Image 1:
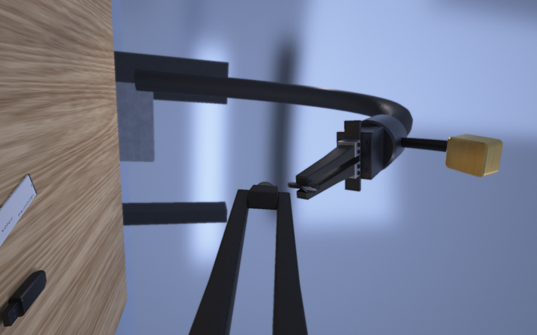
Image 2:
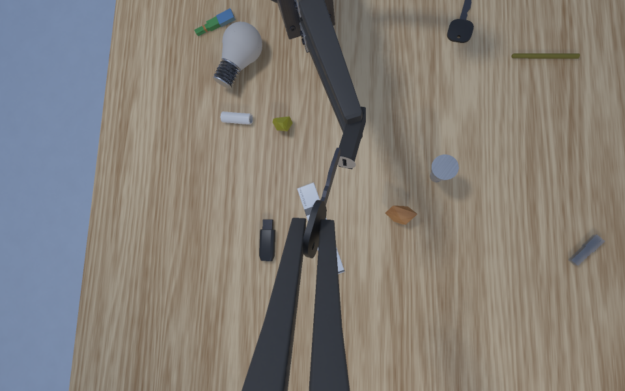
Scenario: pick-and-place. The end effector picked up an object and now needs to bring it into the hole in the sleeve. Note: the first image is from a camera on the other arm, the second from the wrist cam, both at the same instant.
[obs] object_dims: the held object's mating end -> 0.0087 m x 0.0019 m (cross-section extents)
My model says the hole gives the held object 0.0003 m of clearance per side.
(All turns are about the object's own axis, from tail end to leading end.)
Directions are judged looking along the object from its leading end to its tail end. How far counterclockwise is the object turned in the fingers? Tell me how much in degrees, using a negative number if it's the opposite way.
-8.1
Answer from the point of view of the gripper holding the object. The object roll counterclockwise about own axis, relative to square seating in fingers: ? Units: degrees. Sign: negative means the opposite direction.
8.1
